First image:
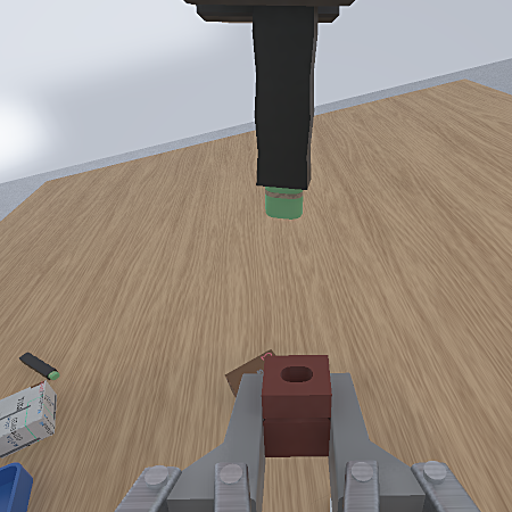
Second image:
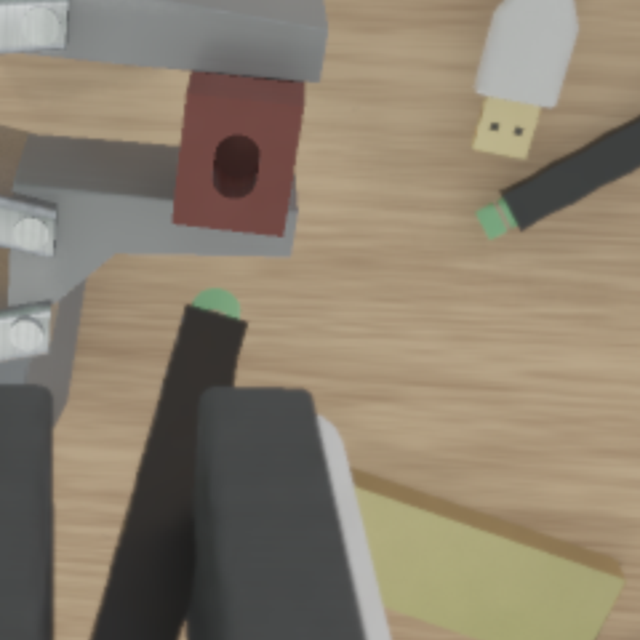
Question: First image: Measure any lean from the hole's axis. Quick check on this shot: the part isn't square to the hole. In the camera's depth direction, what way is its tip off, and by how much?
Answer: Away from the camera, 3°
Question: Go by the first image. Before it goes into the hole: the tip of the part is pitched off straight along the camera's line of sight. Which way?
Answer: Away from the lens
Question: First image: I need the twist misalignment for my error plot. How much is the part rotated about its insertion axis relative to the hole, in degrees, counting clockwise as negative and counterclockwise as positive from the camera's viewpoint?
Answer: -9°
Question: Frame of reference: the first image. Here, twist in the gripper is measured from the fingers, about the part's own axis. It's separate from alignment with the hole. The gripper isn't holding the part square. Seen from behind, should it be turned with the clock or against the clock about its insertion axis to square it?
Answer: It should be turned against the clock.
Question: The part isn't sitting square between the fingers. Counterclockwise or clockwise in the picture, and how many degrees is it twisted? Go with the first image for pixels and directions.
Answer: Clockwise, 12°
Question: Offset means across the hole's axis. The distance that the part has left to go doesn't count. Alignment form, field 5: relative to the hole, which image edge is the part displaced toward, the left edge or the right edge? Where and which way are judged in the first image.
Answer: Left edge
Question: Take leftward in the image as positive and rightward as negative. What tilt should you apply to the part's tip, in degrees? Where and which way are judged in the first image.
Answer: -2°
